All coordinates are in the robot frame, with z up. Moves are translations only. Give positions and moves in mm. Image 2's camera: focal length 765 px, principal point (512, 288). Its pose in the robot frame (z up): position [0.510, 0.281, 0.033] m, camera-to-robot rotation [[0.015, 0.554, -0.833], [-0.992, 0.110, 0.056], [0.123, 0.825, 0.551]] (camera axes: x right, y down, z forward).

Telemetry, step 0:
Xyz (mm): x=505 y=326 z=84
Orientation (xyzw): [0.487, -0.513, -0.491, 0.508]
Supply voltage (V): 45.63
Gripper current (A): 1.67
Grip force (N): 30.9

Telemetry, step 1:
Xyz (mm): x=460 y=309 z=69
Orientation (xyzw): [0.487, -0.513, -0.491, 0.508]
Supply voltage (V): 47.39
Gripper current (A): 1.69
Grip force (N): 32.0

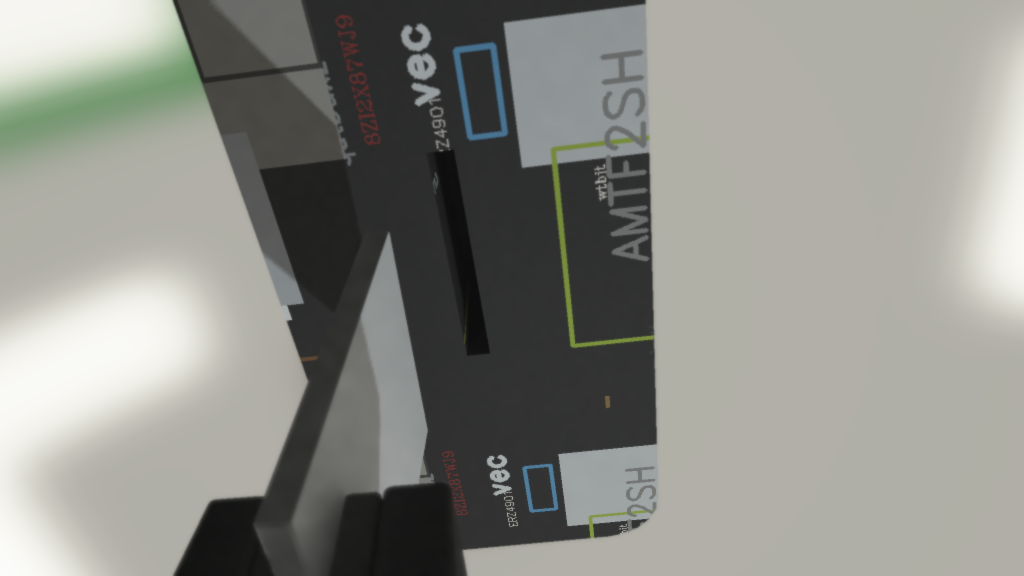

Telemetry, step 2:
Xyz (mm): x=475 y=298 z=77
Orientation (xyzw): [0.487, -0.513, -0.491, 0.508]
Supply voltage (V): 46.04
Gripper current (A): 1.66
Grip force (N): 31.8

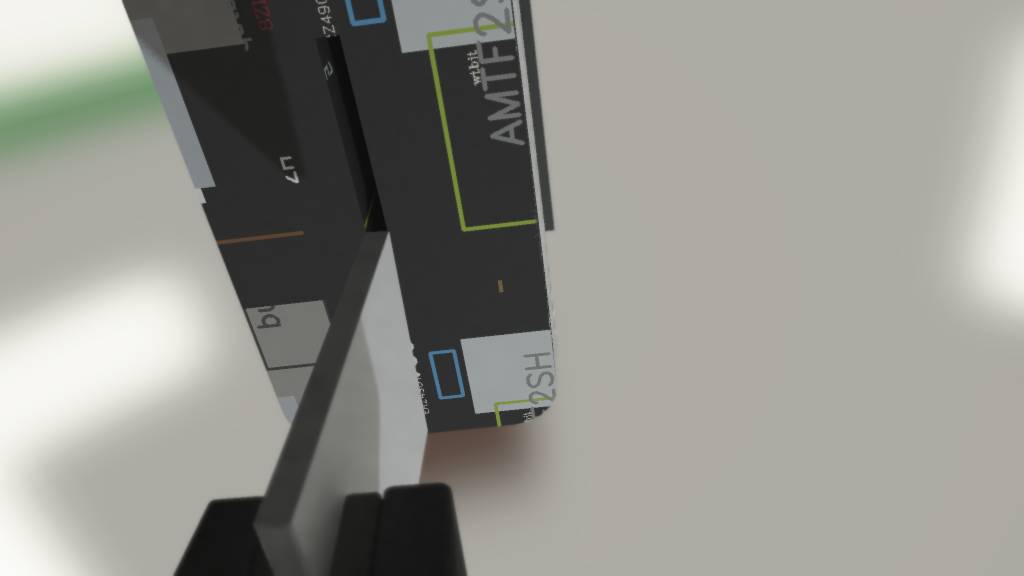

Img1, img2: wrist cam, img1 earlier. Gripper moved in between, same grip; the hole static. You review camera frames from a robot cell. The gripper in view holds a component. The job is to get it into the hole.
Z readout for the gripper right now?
77 mm
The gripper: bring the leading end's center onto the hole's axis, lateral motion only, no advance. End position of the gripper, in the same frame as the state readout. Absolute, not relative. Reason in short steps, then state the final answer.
Now at x=475 y=298 z=77
Move by x=0 y=5 z=-11
x: 475 + 0 = 475
y: 298 + 5 = 303
z: 77 - 11 = 66
Answer: x=475 y=303 z=66
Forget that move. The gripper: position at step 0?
x=505 y=326 z=84
